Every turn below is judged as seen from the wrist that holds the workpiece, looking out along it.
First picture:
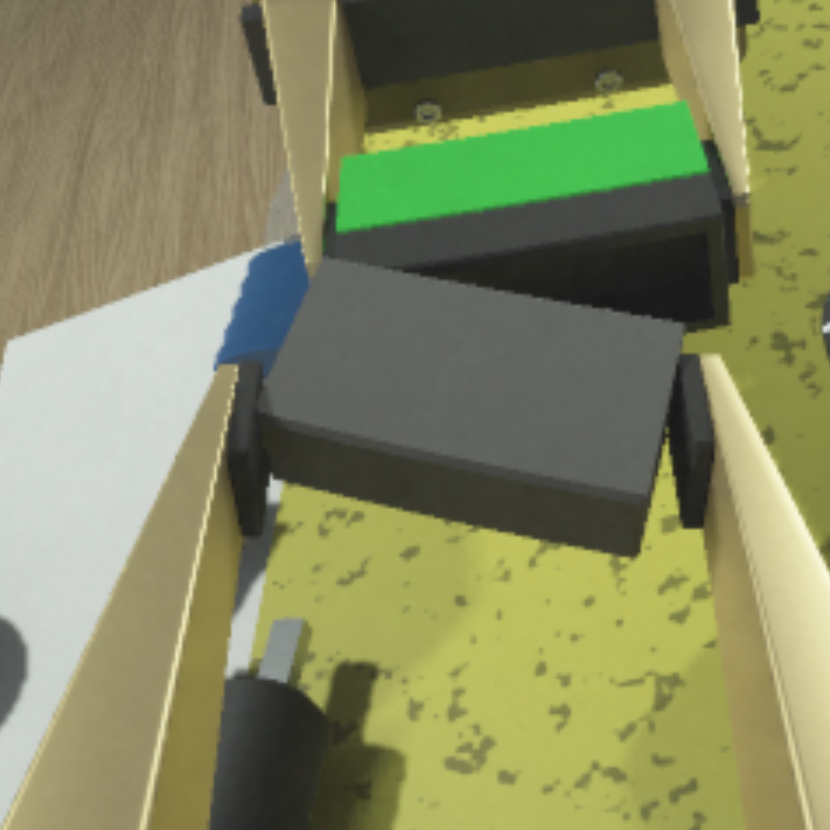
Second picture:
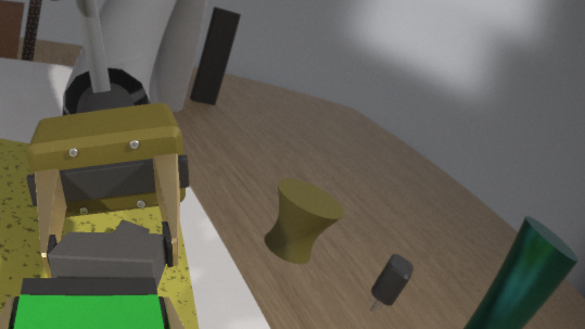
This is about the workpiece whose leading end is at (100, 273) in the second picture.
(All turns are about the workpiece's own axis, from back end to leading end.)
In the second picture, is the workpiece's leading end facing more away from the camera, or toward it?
toward
